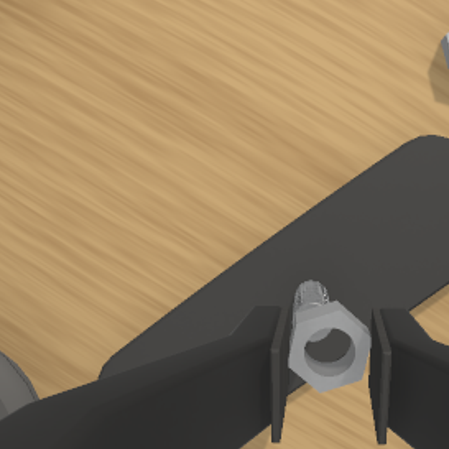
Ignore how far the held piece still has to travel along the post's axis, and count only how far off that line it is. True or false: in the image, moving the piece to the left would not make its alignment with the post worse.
True
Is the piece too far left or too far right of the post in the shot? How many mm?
Right, 2 mm
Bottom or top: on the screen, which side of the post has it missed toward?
bottom
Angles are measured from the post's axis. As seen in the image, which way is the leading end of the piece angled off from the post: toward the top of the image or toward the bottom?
top
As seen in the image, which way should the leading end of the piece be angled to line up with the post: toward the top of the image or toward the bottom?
bottom
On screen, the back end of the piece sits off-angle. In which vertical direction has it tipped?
Down
